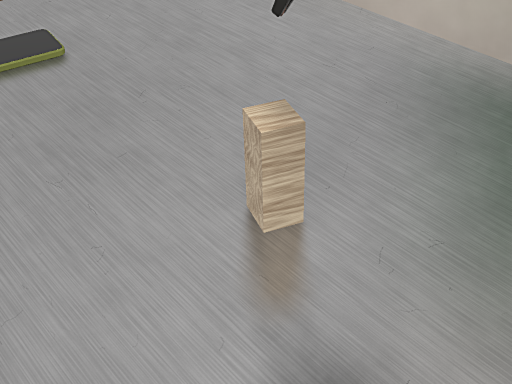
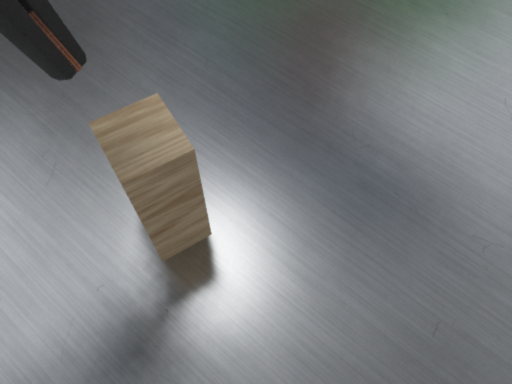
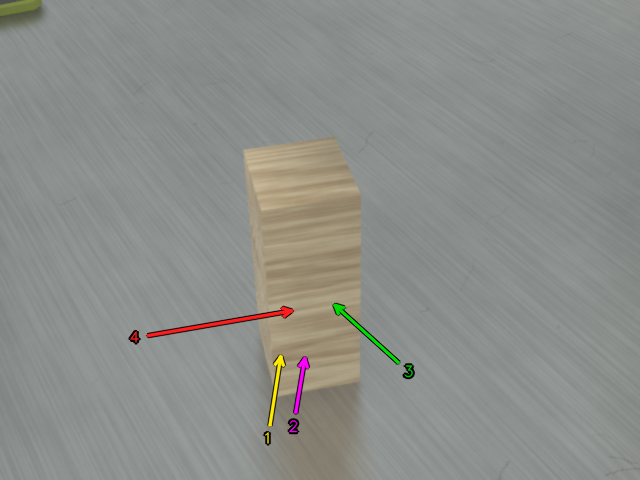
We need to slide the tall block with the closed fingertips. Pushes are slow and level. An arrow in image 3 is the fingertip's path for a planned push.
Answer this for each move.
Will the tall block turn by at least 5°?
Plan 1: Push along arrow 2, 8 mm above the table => No
